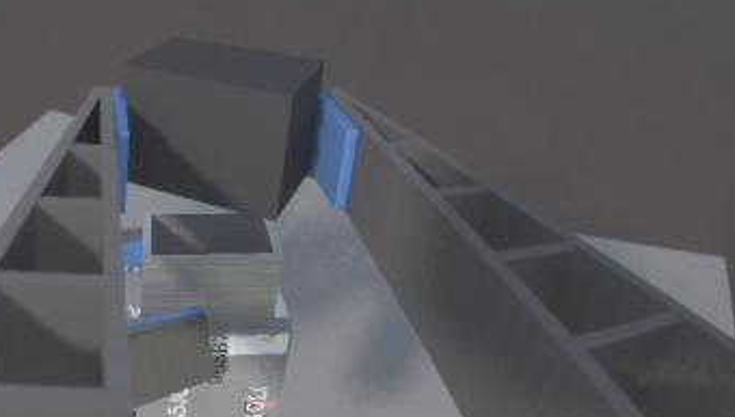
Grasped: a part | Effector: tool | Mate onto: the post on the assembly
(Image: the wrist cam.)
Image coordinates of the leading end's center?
(216,177)
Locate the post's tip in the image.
(210,233)
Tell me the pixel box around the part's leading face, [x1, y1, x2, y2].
[116, 140, 309, 222]
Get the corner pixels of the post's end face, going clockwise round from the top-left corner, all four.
(143,211), (268,209), (283,255), (142,257)
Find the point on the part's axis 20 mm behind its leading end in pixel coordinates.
(225,74)
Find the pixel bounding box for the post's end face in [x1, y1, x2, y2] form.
[142, 209, 283, 257]
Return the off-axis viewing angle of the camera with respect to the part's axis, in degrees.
64°
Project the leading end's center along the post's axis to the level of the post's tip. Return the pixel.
(211,240)
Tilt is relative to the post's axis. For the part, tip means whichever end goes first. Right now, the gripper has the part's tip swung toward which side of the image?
Left
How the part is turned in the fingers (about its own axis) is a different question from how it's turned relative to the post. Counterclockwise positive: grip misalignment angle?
-31°
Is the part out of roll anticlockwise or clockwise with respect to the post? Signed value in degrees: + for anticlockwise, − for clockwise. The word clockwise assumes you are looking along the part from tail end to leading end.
-28
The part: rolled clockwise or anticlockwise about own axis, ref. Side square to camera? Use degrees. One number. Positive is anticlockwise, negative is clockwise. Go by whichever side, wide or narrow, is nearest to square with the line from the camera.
-20
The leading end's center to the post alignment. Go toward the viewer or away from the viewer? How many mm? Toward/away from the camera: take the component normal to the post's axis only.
away, 2.6 mm
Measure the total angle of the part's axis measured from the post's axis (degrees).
2°
